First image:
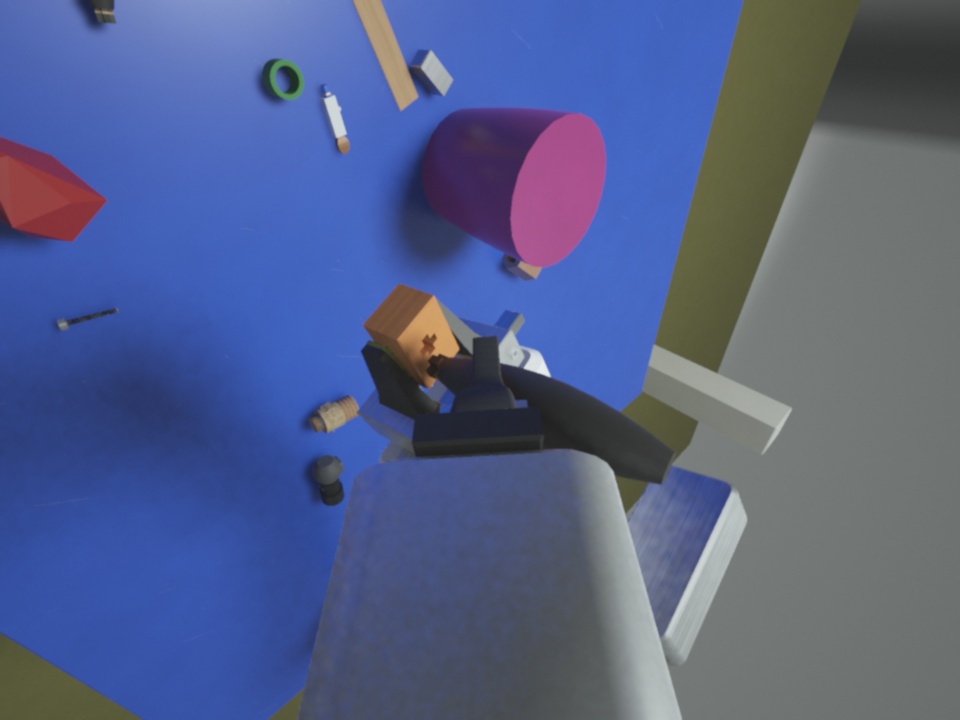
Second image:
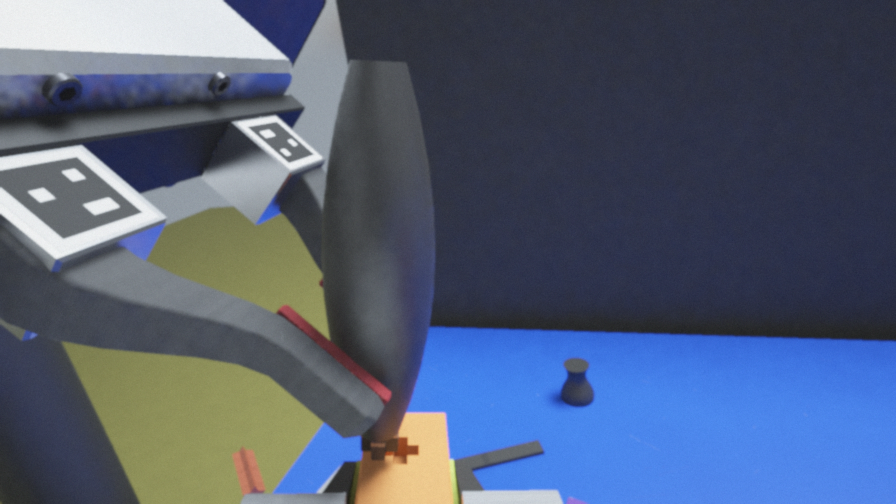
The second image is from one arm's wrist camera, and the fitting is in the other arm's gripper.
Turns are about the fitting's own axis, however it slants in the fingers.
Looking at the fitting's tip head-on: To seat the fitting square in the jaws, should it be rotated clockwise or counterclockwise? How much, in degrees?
15° counterclockwise

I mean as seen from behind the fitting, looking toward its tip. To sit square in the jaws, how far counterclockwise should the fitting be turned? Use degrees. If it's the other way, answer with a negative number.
-15

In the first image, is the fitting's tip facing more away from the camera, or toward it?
away

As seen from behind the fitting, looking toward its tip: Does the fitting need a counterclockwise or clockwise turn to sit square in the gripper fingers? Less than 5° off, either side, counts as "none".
clockwise
